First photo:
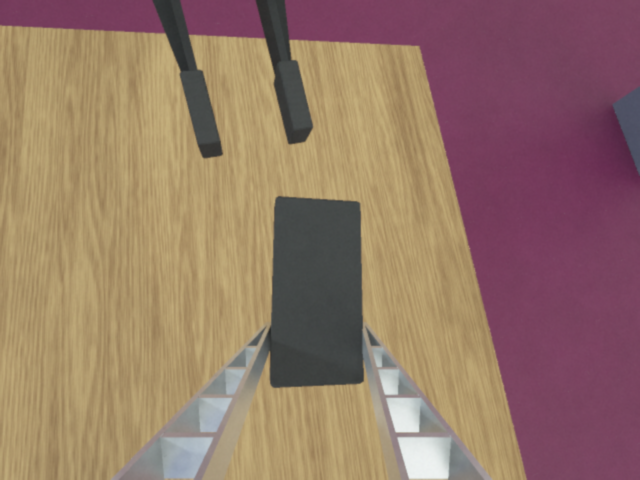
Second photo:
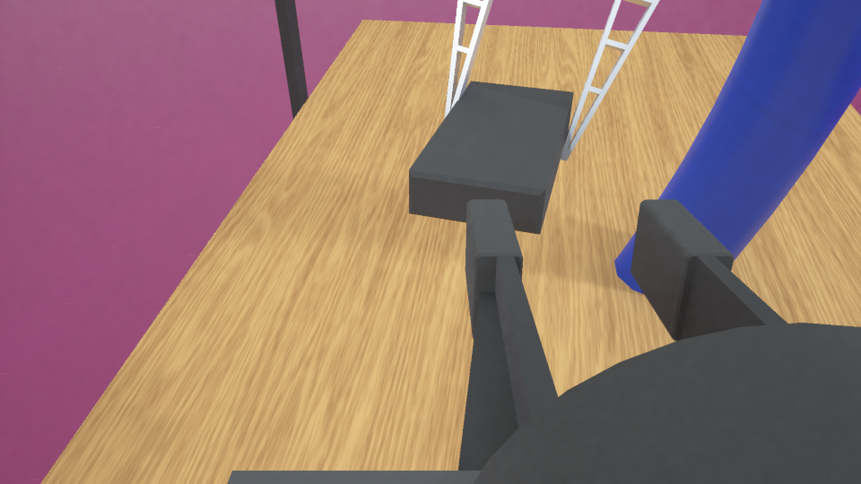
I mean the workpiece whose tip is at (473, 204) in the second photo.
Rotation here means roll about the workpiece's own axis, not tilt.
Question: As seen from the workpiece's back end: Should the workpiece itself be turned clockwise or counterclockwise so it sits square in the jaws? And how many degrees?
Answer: 11 degrees counterclockwise

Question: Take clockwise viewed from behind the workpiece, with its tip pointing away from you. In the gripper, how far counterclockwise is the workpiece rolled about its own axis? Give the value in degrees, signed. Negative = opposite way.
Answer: -11

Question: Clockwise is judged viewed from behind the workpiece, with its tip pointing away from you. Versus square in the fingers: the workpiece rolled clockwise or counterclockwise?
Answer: clockwise
